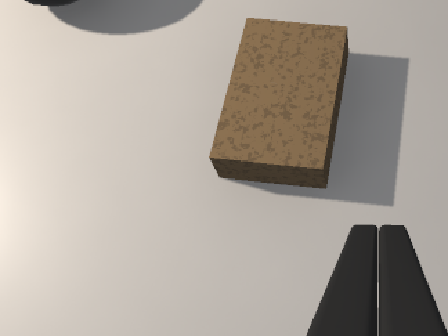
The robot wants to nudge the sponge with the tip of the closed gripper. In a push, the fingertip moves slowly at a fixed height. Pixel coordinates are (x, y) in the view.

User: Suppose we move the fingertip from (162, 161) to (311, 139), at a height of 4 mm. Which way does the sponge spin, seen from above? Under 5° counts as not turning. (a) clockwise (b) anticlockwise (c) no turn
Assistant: b
